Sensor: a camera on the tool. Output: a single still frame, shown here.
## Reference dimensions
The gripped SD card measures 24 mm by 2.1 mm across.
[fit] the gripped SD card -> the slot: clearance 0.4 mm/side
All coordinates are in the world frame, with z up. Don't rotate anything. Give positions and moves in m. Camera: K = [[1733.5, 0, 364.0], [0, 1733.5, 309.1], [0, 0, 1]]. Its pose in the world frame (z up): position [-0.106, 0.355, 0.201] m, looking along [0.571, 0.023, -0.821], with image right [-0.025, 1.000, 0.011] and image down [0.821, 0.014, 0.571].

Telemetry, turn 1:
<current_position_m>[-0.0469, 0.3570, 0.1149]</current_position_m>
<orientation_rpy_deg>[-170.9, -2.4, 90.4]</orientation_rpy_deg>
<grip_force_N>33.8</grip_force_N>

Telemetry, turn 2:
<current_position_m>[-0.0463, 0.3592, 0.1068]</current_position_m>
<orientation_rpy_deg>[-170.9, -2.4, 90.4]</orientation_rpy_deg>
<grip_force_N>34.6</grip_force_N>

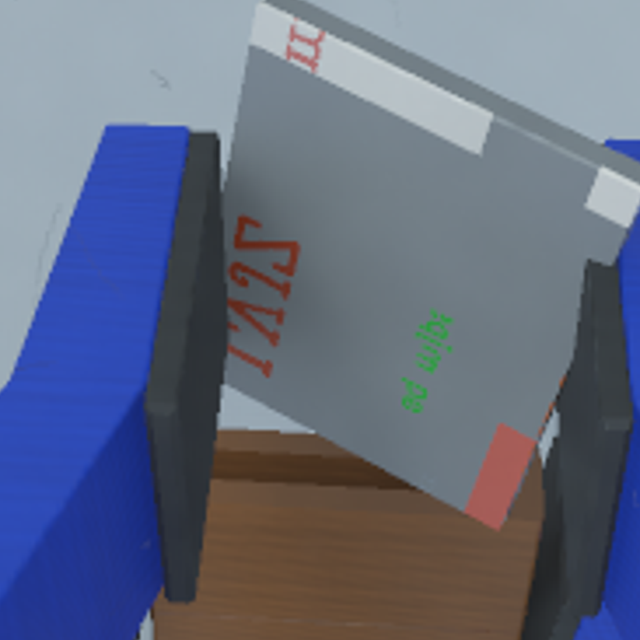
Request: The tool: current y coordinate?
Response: 0.3592
